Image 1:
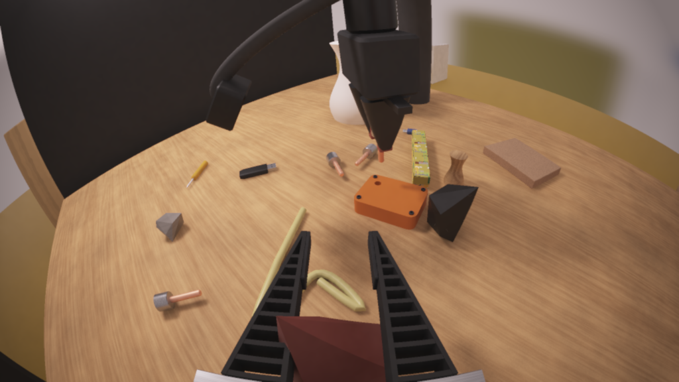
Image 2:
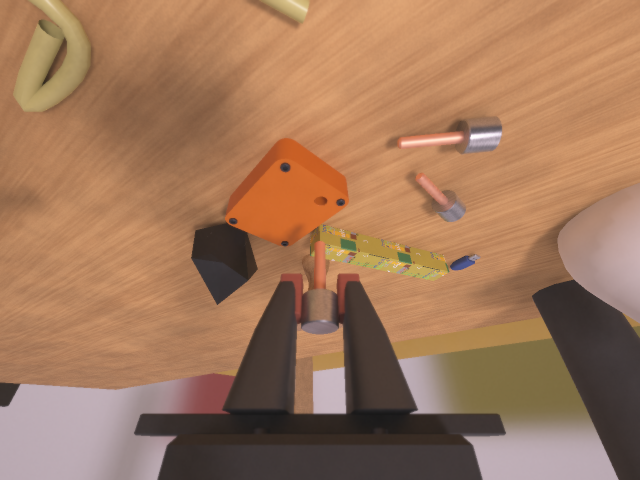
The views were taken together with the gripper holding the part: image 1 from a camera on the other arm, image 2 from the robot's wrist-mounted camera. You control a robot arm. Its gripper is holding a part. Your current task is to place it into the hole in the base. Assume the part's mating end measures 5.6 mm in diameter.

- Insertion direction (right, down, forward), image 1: [0.08, 0.79, 0.61]
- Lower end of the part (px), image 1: (381, 161)
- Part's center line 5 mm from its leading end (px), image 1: (381, 157)
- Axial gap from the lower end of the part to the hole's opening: 26.8 mm
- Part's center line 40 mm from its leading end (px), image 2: (319, 316)
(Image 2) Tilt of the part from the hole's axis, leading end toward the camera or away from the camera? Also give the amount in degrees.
Away, 3°
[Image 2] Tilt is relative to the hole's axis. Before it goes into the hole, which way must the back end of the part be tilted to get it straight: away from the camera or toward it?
The back end must be tilted 3° away from the camera.
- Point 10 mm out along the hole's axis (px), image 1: (378, 175)
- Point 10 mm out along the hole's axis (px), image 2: (321, 214)
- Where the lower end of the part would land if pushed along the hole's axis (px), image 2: (318, 205)
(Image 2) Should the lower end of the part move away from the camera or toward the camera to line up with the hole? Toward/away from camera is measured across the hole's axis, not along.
Toward
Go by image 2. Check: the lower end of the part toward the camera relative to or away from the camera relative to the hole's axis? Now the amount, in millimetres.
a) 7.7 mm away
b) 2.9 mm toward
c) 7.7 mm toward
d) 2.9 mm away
d
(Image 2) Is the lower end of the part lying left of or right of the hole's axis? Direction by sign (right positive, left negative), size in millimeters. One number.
-1.4
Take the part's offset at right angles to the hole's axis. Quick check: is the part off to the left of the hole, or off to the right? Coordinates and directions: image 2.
It's off to the left.
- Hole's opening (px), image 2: (320, 201)
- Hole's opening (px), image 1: (377, 183)
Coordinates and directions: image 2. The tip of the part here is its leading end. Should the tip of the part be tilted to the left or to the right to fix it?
The tip should be tilted to the left.
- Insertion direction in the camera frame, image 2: [-0.03, -0.82, 0.57]
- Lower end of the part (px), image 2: (319, 242)
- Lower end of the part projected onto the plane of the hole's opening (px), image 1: (381, 183)
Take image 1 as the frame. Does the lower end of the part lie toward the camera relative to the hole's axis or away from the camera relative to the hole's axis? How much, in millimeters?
Toward, 0.3 mm
